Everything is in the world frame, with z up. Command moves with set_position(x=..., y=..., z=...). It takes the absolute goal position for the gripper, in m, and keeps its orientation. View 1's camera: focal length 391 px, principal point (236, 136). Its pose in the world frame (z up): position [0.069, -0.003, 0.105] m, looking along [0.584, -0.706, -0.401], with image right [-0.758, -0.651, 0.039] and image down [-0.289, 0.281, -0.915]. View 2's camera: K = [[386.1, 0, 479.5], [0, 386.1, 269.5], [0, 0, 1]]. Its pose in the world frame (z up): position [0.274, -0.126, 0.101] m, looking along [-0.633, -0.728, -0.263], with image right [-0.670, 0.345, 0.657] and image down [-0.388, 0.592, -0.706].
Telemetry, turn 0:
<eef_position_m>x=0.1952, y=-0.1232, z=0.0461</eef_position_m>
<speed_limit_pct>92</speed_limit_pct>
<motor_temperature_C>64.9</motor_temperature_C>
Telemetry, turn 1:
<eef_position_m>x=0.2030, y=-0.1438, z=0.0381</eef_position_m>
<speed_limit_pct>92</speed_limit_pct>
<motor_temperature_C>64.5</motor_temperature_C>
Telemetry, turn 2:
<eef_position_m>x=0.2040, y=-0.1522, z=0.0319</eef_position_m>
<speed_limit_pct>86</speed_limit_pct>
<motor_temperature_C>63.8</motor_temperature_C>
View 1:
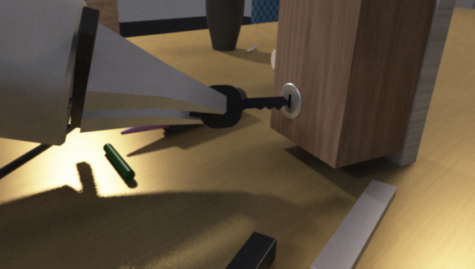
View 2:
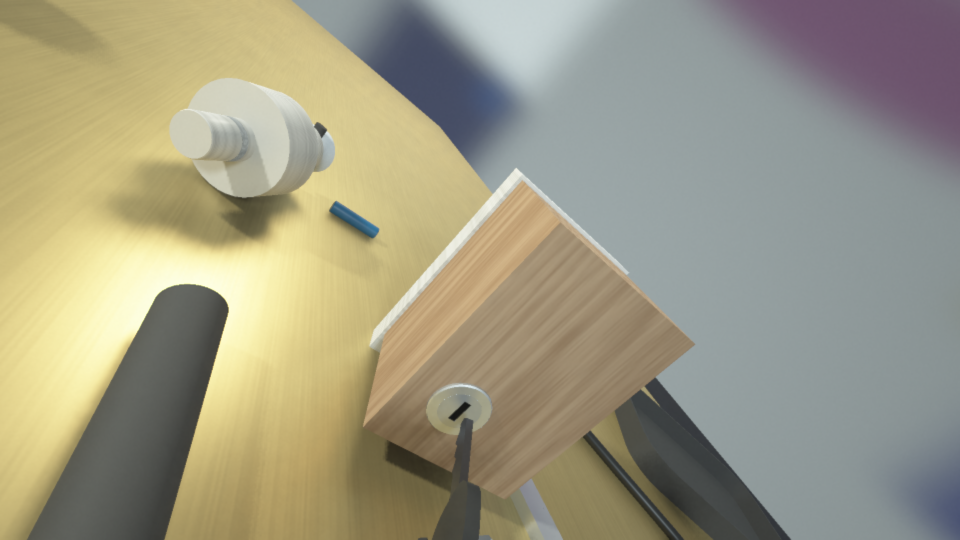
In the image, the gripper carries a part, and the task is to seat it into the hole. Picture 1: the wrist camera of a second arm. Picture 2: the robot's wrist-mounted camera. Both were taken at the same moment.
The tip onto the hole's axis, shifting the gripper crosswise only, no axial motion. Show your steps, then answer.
Now at x=0.2040, y=-0.1522, z=0.0319
Move by x=0.0021, y=-0.0008, z=0.0000
x: 0.2040 + 0.0021 = 0.2061
y: -0.1522 - 0.0008 = -0.1530
z: 0.0319 + 0.0000 = 0.0319
Answer: set_position(x=0.2061, y=-0.1530, z=0.0319)

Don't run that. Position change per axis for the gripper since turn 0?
x=0.0088, y=-0.0290, z=-0.0142

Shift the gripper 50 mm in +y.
set_position(x=0.2040, y=-0.1022, z=0.0319)
